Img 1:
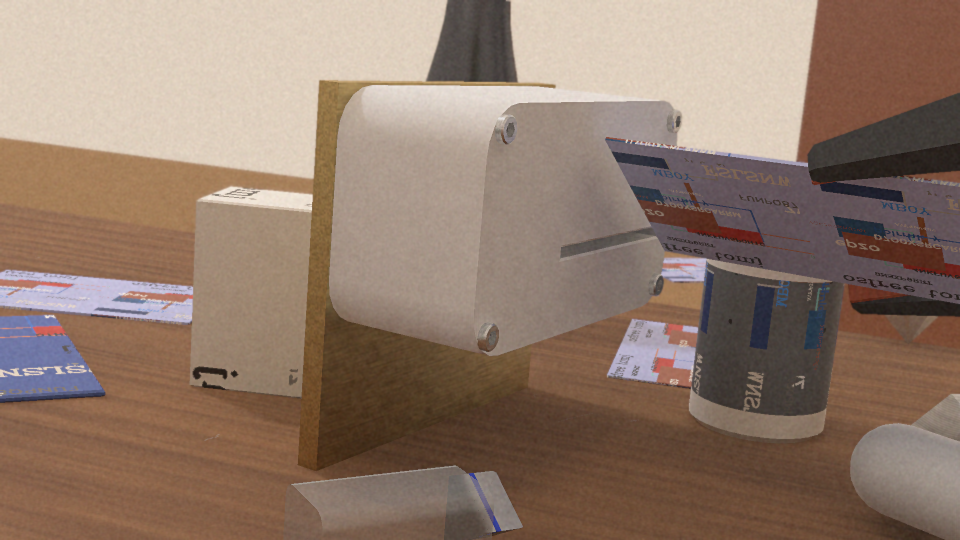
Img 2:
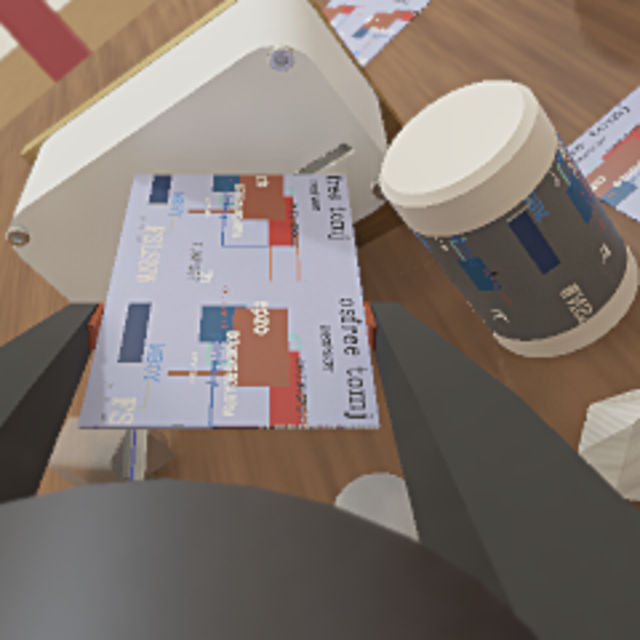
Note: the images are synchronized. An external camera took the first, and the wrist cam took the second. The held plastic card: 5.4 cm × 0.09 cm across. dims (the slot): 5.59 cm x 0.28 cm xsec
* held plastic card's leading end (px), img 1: [636, 197]
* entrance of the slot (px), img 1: [613, 241]
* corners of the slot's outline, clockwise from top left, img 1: [562, 247], [658, 226], [657, 236], [561, 259]
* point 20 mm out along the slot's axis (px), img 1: [684, 254]
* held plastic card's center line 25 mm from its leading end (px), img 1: [728, 212]
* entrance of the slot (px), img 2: [261, 201]
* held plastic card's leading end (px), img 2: [240, 175]
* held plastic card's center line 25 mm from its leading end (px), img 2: [237, 231]
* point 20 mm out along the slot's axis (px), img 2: [261, 245]
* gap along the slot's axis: 4 mm
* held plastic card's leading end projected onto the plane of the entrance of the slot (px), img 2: [240, 166]
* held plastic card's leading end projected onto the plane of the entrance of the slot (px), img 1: [621, 195]

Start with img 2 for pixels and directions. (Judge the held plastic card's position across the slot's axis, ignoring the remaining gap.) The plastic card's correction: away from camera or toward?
Away from the camera.

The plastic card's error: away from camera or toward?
Toward the camera.

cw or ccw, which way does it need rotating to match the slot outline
ccw

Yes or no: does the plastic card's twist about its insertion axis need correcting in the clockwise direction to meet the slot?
No

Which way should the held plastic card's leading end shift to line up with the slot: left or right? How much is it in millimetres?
6 mm right

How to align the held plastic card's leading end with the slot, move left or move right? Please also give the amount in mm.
6 mm right

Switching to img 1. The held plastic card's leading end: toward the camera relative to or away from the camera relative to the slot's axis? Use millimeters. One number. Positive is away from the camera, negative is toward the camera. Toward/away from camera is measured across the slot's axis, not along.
0

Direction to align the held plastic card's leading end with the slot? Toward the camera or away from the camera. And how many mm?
0 mm
